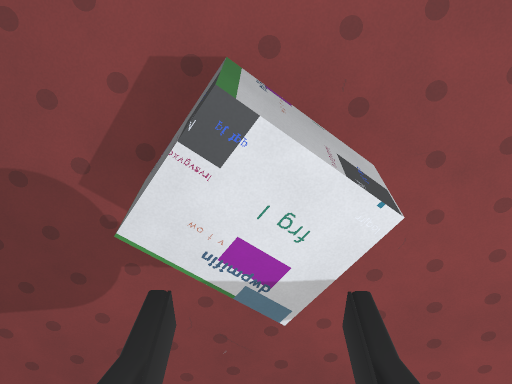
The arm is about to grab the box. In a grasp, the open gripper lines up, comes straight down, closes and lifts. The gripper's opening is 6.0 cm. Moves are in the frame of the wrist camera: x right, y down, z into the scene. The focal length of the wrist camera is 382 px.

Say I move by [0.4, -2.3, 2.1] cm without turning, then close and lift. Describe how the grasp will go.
A finger hits the box on the way in.

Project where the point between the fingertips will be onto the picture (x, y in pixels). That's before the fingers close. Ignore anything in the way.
[268, 236]

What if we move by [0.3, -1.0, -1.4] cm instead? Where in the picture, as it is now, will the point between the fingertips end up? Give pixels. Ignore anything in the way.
[270, 289]

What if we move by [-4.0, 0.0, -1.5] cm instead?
[132, 322]

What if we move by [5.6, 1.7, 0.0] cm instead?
[419, 355]
